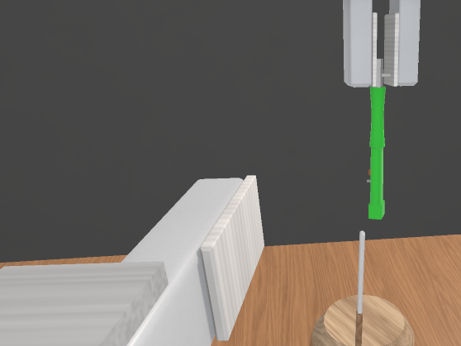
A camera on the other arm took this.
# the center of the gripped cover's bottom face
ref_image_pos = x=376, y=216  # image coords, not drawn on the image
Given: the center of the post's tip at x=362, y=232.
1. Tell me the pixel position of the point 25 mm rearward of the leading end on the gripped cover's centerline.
x=376, y=176
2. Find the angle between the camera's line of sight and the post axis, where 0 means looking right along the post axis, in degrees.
60
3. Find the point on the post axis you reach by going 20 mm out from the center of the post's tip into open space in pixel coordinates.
x=363, y=200
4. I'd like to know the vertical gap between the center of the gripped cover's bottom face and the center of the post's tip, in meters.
0.0012
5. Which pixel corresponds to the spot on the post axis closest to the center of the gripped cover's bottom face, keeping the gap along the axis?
x=362, y=230
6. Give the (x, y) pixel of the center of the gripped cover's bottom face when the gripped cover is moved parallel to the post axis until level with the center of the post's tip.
x=376, y=218
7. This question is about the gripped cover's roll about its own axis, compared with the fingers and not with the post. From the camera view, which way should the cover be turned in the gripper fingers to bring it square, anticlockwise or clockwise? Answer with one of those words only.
anticlockwise
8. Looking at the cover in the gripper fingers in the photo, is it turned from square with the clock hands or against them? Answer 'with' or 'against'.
with
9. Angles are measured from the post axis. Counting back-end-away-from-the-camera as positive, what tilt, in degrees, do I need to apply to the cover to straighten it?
-7 degrees
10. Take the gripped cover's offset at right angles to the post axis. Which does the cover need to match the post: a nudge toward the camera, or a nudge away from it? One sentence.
It needs a nudge toward the camera.
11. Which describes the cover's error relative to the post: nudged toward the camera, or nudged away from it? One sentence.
It's nudged away from the camera.
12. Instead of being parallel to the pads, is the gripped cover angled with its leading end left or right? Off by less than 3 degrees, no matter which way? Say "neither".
neither
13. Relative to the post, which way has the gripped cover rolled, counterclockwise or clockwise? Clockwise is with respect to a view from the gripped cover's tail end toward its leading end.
clockwise
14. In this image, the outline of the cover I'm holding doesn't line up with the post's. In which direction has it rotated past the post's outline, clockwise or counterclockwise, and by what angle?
Clockwise, 19°.
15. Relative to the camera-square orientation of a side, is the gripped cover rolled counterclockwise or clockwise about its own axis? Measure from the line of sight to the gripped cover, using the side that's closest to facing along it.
clockwise
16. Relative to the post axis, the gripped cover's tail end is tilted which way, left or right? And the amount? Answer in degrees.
2 degrees left
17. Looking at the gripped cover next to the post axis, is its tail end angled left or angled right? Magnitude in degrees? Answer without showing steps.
2 degrees left
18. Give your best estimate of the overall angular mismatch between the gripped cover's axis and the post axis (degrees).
7
